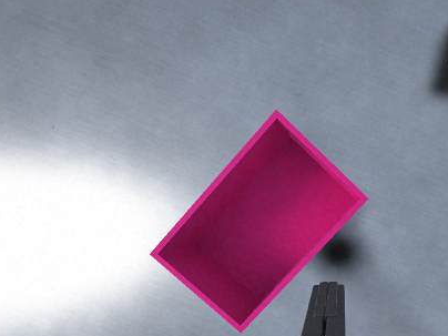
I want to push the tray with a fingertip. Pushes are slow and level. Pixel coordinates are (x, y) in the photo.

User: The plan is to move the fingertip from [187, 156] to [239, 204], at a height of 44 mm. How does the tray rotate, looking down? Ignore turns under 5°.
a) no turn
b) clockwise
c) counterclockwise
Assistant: a
